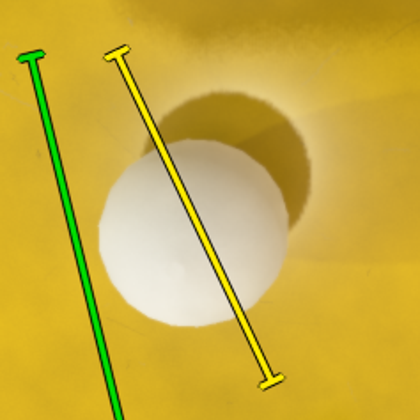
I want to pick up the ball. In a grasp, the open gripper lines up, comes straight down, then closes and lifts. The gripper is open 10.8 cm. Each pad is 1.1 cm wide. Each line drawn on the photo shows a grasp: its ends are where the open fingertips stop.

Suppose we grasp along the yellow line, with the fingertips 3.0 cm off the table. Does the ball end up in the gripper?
Yes
